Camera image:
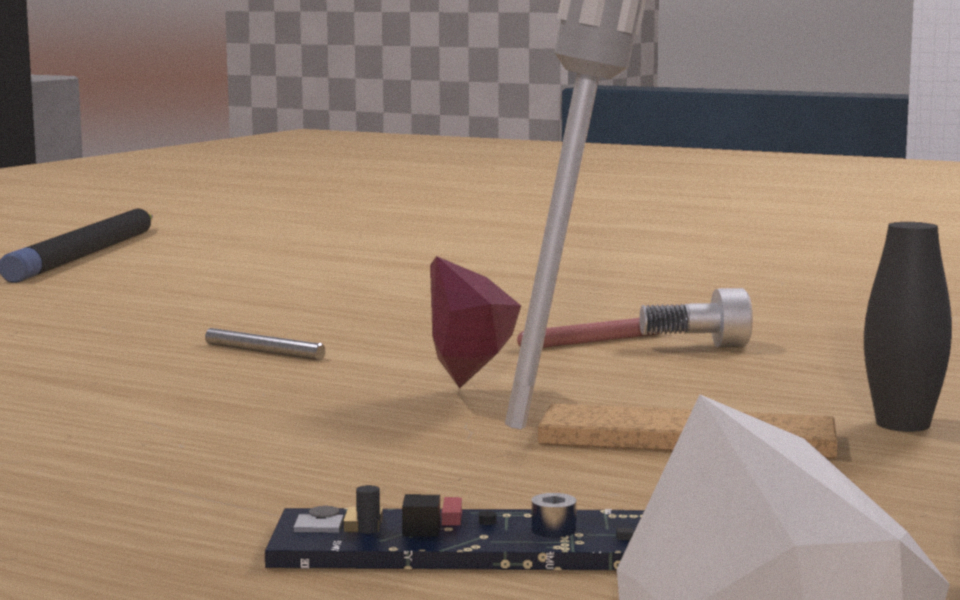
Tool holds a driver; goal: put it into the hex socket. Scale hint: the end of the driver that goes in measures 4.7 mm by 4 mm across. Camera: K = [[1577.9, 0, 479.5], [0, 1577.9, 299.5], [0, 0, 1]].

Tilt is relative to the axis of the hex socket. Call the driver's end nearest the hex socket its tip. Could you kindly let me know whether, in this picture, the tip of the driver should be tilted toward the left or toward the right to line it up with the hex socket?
The tip should be tilted toward the right.

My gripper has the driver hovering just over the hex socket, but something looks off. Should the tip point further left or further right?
Further right.

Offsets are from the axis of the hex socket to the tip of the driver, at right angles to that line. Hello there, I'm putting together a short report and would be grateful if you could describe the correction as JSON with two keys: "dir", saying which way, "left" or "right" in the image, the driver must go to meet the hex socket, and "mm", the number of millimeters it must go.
{"dir": "right", "mm": 8.3}

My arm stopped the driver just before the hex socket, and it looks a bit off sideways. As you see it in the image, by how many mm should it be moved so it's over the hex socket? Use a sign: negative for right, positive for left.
-8.3 mm

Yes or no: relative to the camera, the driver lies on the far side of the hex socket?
Yes

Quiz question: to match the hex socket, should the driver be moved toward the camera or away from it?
Toward it
